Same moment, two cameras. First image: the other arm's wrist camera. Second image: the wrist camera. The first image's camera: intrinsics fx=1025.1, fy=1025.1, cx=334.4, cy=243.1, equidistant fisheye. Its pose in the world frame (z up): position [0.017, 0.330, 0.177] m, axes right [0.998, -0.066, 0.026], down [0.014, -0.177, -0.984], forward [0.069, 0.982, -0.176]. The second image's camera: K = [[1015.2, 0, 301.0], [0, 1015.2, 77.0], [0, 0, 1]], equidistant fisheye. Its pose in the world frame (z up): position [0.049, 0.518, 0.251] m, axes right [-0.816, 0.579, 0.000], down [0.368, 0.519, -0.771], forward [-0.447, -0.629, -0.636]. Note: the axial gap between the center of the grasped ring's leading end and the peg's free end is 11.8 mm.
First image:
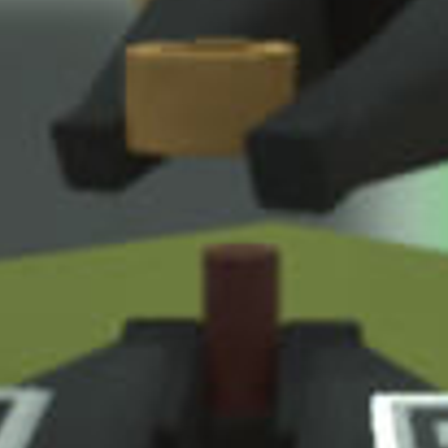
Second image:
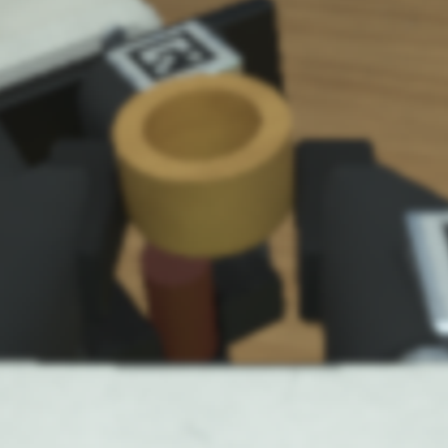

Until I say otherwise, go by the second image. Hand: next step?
Tilt the grasped ring's tail end 5 degrees closer to the camera, pivoting on its leading end. Move the grasped ring 5.0 mm left and 2.0 mm farther from the camera. Then push it straight on.
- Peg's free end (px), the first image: (241, 250)
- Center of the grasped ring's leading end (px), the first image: (211, 142)
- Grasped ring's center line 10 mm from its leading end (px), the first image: (210, 56)
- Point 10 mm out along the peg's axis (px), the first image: (241, 161)
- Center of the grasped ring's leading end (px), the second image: (211, 199)
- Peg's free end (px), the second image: (174, 257)
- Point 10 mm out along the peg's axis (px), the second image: (167, 202)
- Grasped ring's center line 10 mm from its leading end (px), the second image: (202, 130)
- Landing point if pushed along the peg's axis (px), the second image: (216, 266)
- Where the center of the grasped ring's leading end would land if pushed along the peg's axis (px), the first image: (211, 244)
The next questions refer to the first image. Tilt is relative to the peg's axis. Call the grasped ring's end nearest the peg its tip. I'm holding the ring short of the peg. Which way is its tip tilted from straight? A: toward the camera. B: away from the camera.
B
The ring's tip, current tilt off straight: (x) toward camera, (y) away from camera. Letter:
y
